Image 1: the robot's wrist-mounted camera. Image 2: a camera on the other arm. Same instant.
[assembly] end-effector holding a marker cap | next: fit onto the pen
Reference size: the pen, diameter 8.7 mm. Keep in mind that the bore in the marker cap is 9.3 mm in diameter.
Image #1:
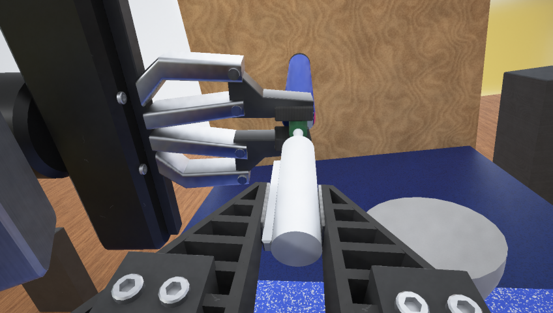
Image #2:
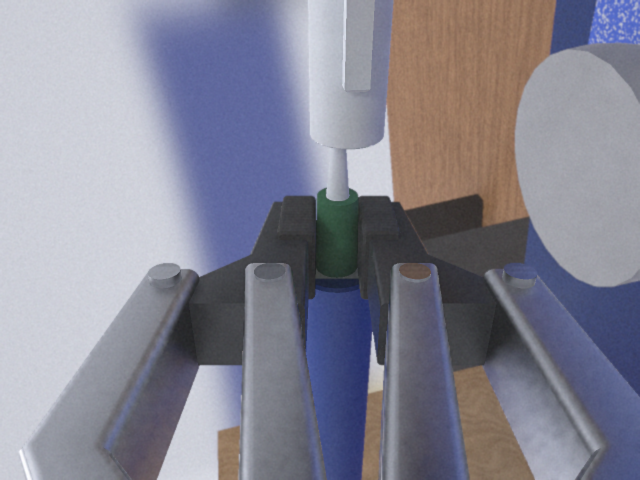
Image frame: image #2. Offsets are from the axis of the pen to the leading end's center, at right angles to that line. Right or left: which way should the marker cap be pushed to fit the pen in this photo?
It should be pushed to the left.

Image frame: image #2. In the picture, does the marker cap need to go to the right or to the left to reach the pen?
It needs to go to the left.
